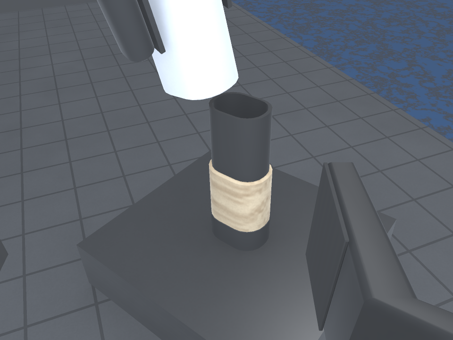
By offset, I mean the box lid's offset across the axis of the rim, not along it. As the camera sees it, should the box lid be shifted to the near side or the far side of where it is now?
the near side
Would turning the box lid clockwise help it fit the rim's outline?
No.
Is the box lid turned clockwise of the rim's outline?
Yes.
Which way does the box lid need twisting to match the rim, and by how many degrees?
Counterclockwise, 5°
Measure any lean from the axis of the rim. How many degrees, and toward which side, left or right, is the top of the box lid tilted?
11 degrees, left
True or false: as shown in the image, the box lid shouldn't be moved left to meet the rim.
True
